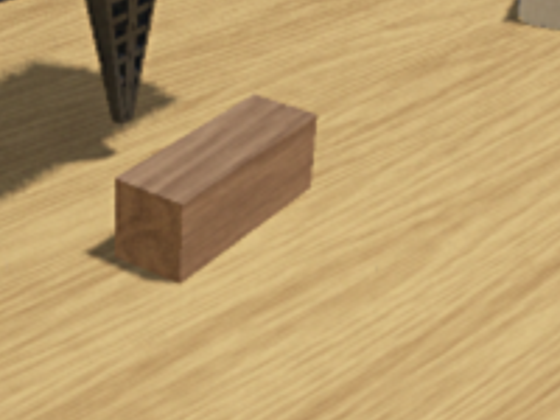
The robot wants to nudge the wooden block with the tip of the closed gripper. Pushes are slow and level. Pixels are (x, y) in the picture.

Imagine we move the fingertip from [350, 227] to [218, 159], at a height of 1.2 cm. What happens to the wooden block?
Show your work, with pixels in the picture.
In the picture, it goes mostly left.
The center of mass is at [219, 183].
The push's line passes above the center of mass.
Pushing left, above the center of mass, turns it counterclockwise.
Answer: It slides, and turns counterclockwise by about 30° (seen from above).
